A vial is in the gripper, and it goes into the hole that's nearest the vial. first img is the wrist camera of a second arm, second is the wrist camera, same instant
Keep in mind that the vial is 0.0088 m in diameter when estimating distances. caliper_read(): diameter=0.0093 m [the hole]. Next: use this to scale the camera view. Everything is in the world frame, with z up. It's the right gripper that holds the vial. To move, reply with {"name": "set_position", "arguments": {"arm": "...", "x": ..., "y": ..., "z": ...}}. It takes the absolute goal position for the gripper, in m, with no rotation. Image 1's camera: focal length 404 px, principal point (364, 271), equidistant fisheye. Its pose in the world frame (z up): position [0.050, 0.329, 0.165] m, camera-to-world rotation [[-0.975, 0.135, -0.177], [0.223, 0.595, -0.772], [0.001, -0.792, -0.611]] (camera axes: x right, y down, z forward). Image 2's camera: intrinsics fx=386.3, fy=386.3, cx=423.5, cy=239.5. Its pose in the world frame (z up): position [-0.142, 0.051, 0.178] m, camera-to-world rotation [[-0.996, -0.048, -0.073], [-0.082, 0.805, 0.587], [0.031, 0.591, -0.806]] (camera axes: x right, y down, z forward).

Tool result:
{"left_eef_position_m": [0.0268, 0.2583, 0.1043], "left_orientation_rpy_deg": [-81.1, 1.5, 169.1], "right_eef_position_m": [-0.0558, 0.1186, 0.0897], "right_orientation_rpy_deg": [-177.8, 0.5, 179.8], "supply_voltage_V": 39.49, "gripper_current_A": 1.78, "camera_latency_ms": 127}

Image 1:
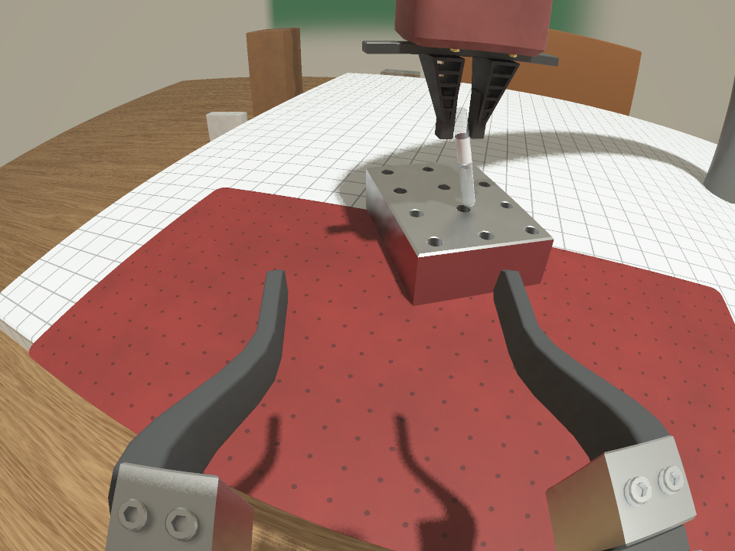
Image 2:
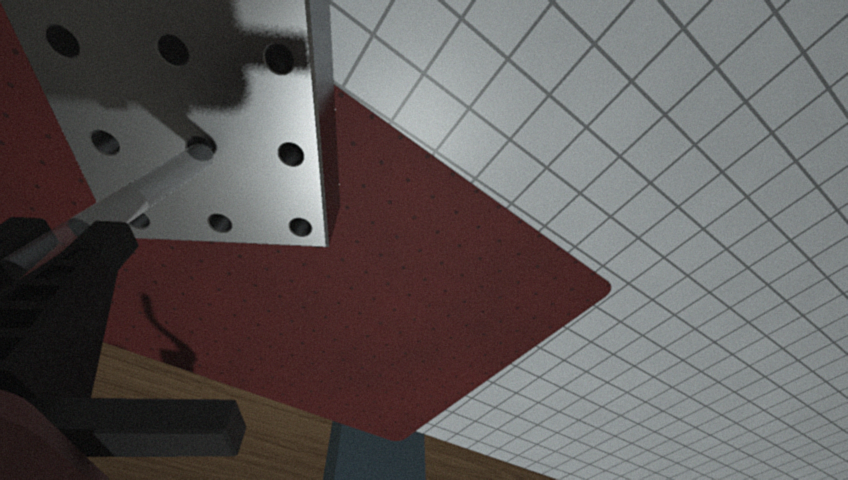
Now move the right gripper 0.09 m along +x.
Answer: {"name": "set_position", "arguments": {"arm": "right", "x": 0.0342, "y": 0.1186, "z": 0.0897}}
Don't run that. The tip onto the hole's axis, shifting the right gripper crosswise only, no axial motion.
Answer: {"name": "set_position", "arguments": {"arm": "right", "x": -0.0520, "y": 0.1186, "z": 0.0897}}
